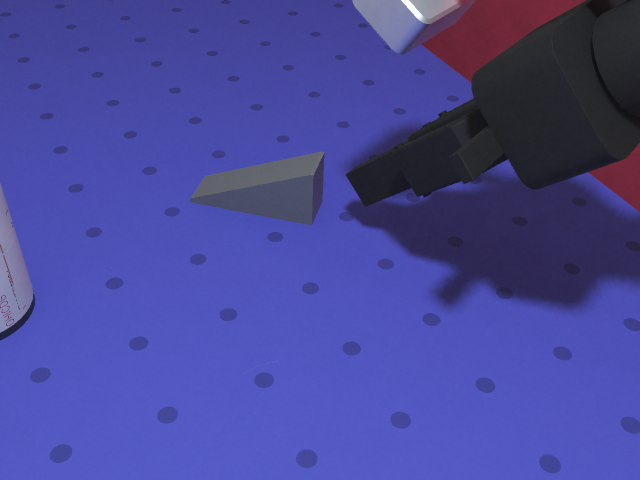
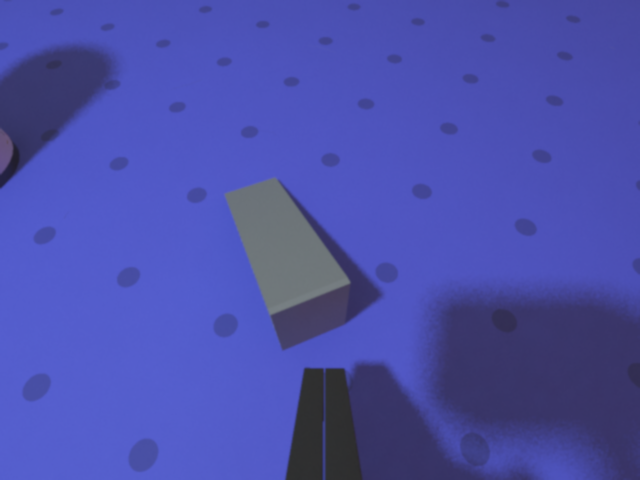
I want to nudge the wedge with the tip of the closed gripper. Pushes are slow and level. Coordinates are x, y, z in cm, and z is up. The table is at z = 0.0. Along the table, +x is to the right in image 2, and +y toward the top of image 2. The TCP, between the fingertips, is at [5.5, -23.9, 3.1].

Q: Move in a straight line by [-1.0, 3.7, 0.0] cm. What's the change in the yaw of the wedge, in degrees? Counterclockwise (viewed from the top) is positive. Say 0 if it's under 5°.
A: 0
